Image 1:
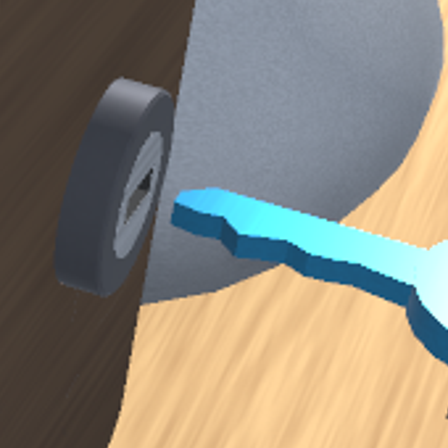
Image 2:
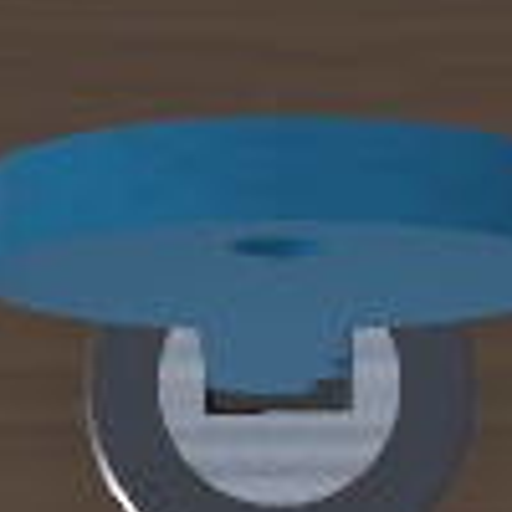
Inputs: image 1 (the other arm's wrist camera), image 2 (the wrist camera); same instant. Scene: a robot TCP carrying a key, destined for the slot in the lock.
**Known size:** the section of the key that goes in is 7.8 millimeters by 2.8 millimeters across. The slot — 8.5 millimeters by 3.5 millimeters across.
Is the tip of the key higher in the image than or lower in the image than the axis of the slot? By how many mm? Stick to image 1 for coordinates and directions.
0.2 mm lower

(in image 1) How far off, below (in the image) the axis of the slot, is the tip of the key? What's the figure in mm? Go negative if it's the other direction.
+0.2

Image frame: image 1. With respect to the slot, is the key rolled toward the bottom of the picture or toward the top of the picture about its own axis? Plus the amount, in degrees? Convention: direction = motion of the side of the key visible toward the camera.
0°

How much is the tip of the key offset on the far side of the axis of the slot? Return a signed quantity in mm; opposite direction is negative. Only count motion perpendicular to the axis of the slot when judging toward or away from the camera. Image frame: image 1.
+0.1

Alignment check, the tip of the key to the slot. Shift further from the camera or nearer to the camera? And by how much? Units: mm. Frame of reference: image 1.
0.1 mm nearer
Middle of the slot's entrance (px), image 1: x=138, y=195
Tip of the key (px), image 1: x=175, y=207
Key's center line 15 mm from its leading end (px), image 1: x=314, y=249
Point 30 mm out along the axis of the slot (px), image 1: x=418, y=276
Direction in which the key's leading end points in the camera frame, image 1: [-0.91, -0.31, 0.28]
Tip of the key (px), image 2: x=280, y=370
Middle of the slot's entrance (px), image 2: x=279, y=383
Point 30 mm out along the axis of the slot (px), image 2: x=279, y=295
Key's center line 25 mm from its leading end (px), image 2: x=281, y=291
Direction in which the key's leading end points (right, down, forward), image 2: [0.00, 0.27, 0.96]
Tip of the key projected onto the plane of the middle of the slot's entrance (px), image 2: x=280, y=380
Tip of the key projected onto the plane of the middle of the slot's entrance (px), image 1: x=138, y=196
